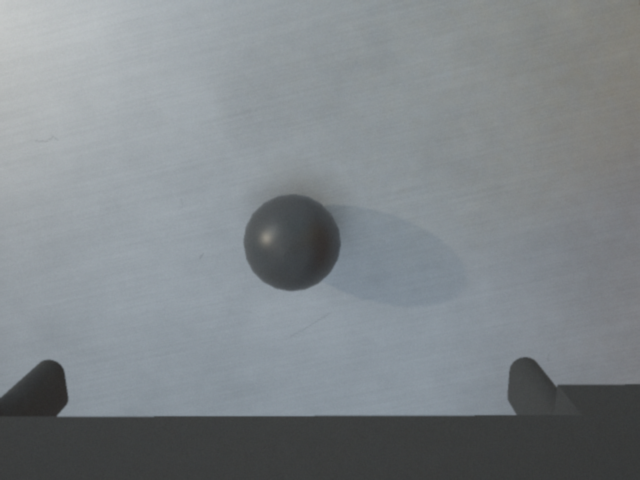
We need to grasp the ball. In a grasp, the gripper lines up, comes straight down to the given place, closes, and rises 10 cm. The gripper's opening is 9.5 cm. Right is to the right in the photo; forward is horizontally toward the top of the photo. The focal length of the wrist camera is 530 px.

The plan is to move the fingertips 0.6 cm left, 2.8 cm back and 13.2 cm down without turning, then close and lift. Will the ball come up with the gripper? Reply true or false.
false

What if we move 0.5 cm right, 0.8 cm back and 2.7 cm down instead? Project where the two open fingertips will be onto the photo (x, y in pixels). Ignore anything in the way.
(139, 358) and (490, 357)

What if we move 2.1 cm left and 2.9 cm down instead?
(43, 326) and (391, 324)

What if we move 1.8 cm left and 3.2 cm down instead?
(59, 322) and (402, 320)
